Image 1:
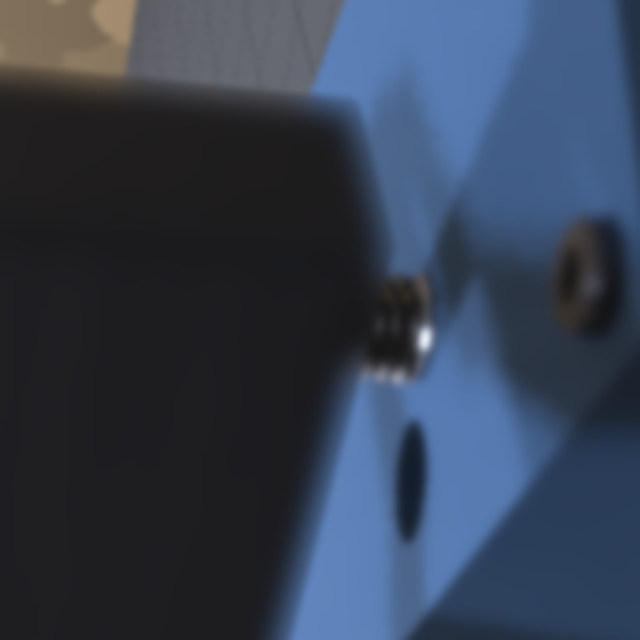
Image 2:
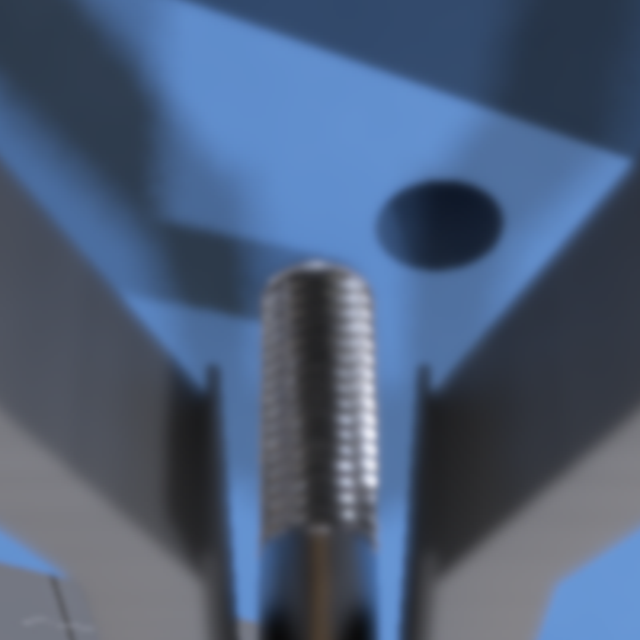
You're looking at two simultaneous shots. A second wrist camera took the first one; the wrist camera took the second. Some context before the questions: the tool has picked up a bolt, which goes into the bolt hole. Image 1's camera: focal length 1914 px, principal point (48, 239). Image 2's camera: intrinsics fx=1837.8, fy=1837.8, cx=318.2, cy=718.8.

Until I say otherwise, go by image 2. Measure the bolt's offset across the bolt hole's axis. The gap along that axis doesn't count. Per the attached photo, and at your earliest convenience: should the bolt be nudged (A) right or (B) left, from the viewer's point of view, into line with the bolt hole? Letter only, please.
A
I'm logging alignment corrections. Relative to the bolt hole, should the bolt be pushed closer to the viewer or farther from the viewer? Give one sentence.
It should be pushed closer to the viewer.
